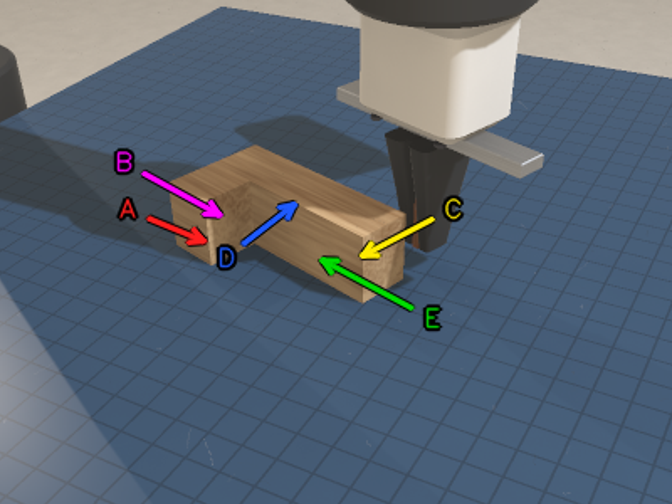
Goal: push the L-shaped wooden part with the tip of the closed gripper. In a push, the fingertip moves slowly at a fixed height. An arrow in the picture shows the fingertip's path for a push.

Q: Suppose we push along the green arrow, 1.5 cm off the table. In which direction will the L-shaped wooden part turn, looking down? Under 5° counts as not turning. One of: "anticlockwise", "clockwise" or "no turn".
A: no turn
